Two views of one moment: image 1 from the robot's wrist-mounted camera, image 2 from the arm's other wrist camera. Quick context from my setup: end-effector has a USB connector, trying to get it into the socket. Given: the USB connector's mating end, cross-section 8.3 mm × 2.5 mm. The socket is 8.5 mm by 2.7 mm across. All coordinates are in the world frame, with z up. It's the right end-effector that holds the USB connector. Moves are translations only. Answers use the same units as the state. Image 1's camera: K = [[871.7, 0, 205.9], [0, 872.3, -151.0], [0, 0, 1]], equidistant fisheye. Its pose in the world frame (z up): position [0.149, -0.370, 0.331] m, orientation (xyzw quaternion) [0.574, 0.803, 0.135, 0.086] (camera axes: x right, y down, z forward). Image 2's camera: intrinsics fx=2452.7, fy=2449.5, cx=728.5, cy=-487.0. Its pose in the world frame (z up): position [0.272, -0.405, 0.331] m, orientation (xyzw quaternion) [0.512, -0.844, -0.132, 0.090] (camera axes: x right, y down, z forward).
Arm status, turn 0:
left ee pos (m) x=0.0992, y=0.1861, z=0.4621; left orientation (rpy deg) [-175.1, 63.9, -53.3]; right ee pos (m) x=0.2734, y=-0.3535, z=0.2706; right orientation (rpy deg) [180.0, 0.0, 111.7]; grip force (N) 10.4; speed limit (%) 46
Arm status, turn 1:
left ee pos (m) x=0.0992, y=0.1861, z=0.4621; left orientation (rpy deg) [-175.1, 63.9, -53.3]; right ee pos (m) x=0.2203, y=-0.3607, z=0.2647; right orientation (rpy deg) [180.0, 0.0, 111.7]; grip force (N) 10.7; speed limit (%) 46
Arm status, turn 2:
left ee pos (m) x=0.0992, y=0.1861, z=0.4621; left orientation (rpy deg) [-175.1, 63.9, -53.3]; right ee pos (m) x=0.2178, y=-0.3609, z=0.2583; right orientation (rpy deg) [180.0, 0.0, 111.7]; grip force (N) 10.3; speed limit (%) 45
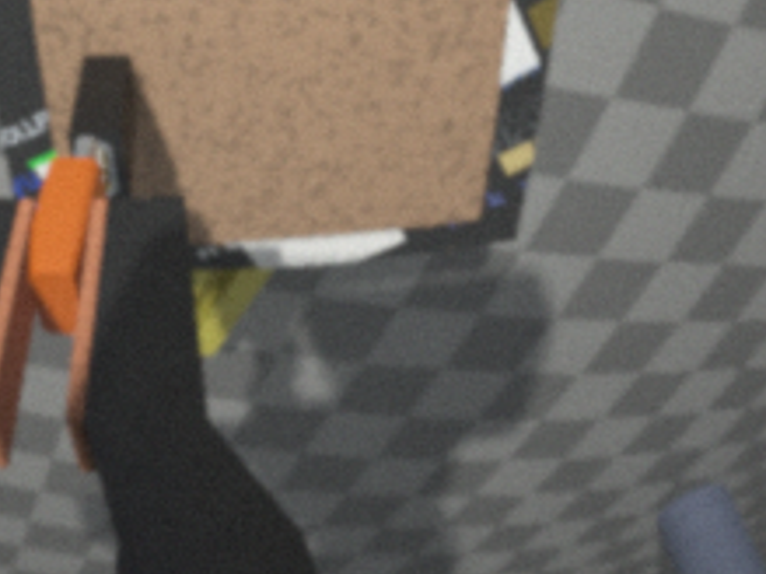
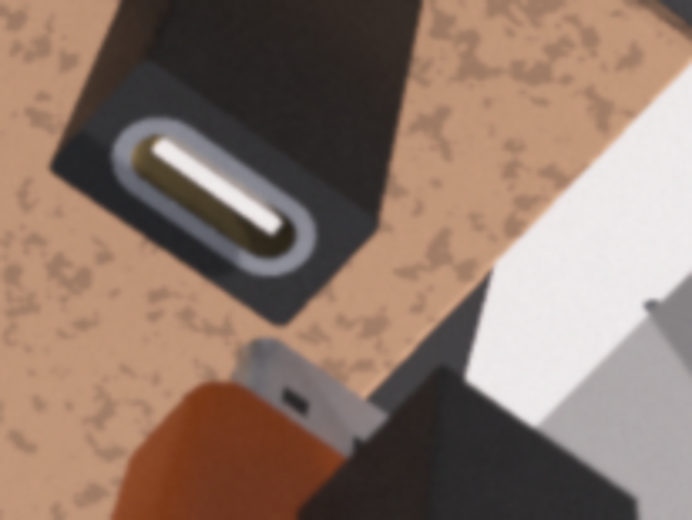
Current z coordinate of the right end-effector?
0.2583

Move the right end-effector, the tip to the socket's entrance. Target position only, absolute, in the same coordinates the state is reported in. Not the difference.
x=0.2249, y=-0.3584, z=0.2512

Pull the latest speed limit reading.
45%
